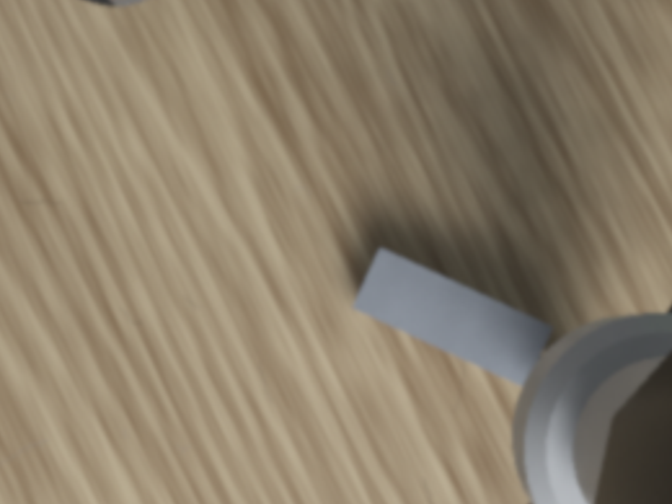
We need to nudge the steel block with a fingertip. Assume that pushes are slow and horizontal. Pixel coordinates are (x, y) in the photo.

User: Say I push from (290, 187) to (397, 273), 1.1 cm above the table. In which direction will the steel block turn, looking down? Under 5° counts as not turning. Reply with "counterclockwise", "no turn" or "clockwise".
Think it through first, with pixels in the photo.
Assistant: In the photo, it goes mostly right.
The center of mass is at (451, 317).
The push's line passes through the center of mass.
Pushing right, through the center of mass, slides it with almost no turn.
Answer: no turn
